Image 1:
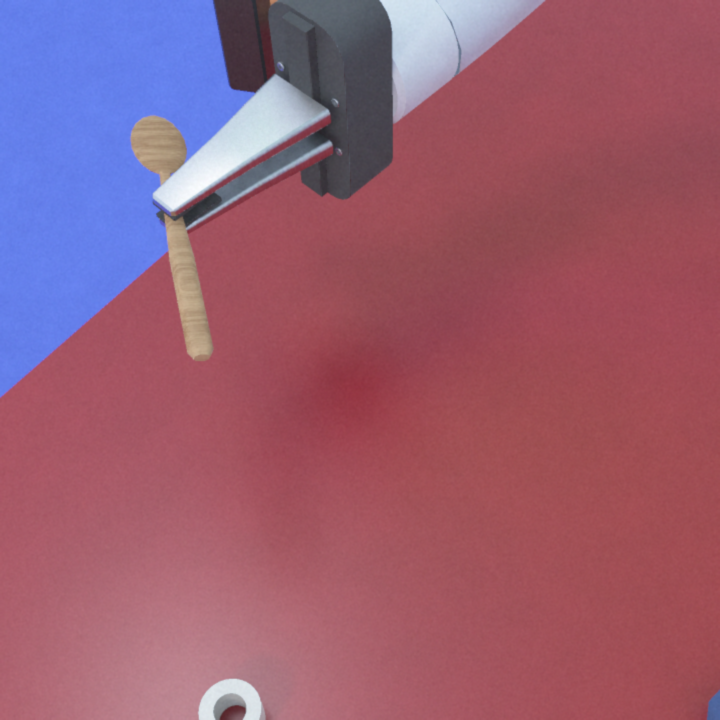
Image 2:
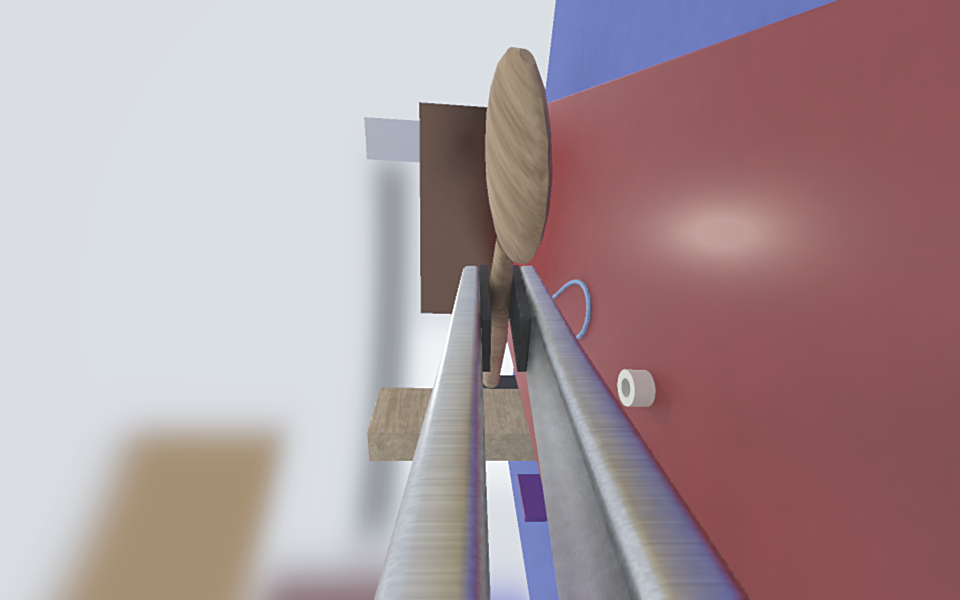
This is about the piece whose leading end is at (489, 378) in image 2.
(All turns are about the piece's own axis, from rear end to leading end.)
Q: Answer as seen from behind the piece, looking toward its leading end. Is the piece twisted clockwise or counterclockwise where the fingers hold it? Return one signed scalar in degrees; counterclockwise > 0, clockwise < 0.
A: 17
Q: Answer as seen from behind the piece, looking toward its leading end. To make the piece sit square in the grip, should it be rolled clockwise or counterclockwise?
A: clockwise
